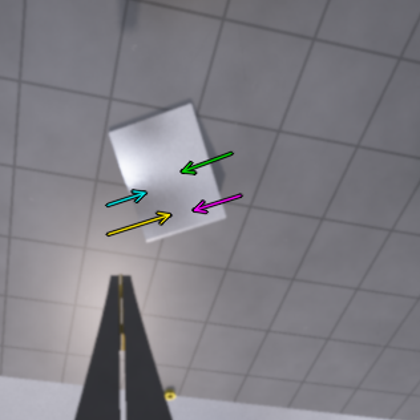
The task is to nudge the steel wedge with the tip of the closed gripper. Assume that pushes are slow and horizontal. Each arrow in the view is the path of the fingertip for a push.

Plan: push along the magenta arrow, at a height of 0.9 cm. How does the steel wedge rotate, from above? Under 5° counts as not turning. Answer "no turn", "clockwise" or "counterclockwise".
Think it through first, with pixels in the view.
The push goes from (240, 195) to (194, 210).
In the view, it goes mostly left.
The center of mass is at (171, 185).
The push's line passes below the center of mass.
Pushing left, below the center of mass, turns it clockwise.
Answer: clockwise
